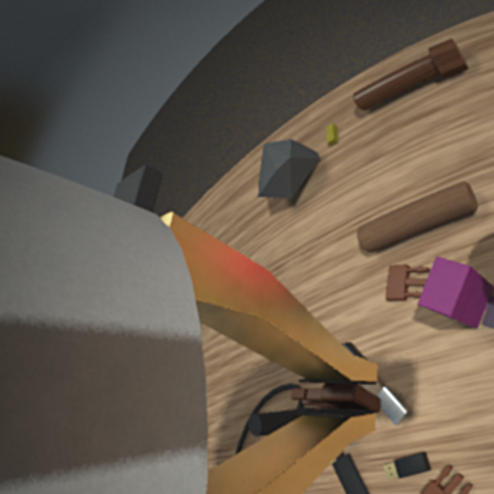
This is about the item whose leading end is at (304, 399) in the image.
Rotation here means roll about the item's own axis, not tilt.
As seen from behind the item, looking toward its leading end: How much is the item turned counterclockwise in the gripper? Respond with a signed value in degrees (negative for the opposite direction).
-15

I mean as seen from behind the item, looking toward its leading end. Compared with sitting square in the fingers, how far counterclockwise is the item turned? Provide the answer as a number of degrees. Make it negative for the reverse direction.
-15
